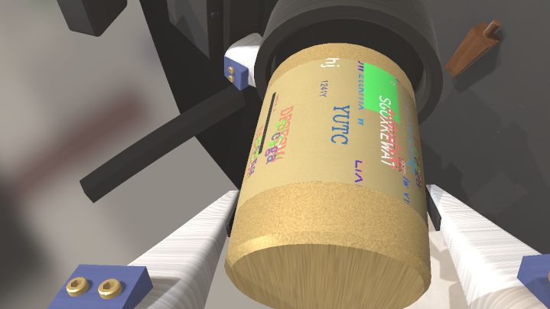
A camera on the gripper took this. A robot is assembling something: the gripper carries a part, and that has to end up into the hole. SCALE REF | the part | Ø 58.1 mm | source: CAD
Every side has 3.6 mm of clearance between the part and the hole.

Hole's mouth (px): (347, 86)
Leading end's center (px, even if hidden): (340, 102)
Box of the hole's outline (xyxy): [270, 21, 425, 136]
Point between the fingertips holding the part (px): (332, 192)
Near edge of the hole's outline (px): (353, 22)
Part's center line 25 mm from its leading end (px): (337, 148)
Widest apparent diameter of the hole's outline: 156 px
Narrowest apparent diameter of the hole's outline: 113 px
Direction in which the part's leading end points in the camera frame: [0.08, -0.83, 0.55]

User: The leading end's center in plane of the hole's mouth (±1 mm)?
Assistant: No
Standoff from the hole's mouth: 12.0 mm
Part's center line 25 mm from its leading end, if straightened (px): (335, 152)
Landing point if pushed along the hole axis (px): (342, 81)
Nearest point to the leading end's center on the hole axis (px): (346, 106)

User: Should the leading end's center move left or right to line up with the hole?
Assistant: Right

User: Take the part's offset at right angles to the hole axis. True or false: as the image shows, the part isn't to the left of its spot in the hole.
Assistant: False

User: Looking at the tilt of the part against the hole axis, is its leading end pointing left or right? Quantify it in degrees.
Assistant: 0.9° left

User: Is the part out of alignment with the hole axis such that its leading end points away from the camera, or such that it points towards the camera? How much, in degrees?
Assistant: 4.1° away

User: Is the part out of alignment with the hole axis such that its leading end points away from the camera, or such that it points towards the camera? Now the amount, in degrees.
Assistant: 4.1° away

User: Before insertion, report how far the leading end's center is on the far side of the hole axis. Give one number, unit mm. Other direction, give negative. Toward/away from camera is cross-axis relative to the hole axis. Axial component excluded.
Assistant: -2.3

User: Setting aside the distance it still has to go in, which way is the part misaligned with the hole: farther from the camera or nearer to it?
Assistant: Nearer
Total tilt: 4.2°
